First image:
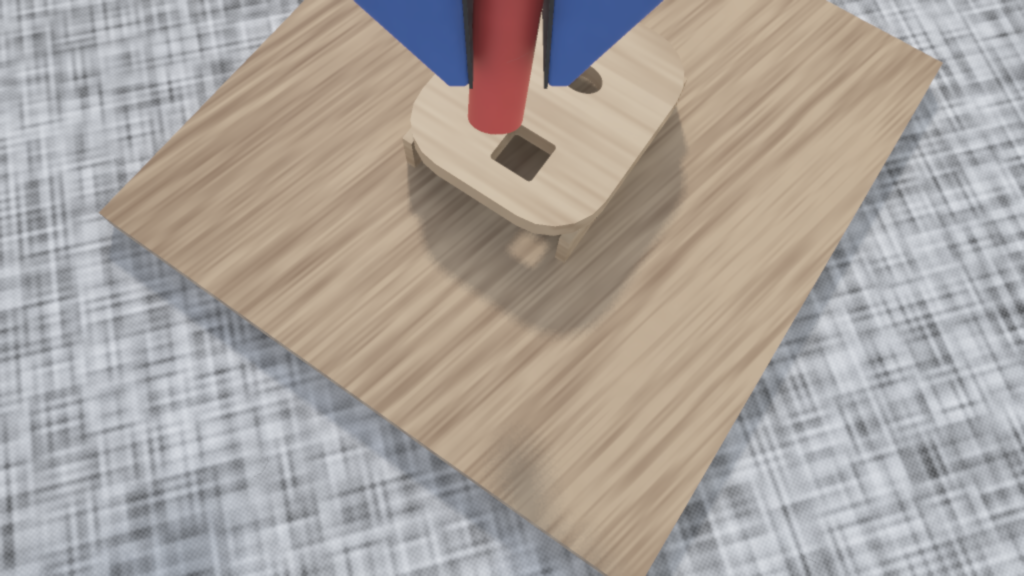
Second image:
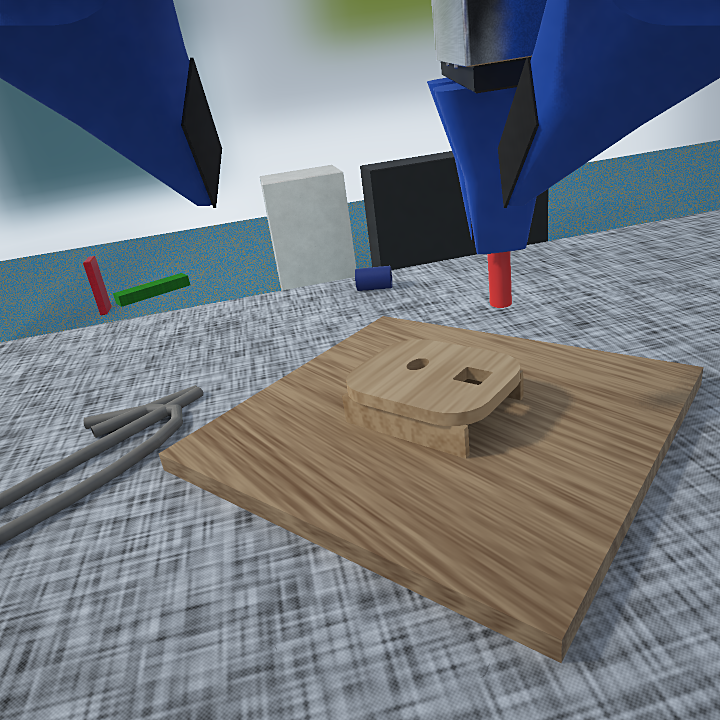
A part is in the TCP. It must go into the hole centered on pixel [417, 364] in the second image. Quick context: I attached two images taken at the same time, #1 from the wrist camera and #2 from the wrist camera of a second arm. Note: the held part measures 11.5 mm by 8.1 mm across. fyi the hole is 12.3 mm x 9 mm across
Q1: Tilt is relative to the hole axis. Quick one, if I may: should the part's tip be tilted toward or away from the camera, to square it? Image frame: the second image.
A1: Away
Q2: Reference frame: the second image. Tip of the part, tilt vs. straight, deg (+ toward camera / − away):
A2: 3°
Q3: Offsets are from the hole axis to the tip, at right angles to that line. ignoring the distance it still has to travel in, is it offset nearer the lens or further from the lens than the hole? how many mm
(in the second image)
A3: nearer the lens, 21.0 mm
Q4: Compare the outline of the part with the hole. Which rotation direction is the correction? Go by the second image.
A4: Clockwise
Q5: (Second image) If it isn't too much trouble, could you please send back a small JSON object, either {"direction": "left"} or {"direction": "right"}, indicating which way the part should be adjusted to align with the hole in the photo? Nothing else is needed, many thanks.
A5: {"direction": "left"}
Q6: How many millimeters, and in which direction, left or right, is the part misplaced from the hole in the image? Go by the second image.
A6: 35.1 mm, right
